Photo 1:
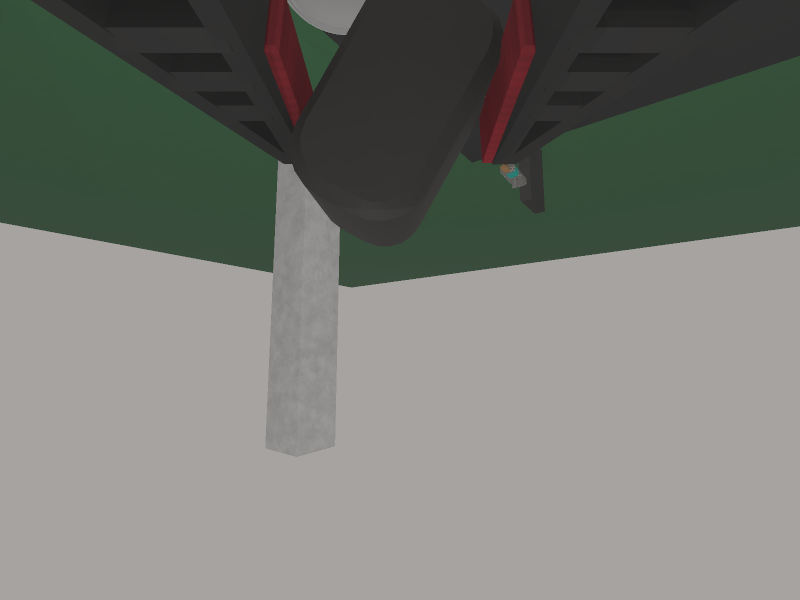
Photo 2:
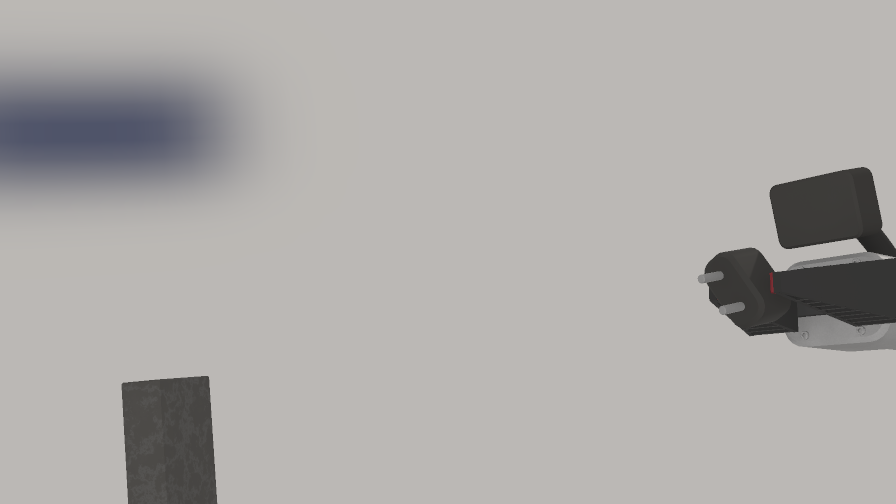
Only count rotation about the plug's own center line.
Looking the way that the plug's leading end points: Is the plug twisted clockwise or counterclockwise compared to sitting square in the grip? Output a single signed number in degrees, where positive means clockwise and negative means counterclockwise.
29
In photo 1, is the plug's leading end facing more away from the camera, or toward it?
away
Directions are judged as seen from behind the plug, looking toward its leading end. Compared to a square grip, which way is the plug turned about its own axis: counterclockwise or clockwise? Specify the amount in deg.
29 degrees clockwise
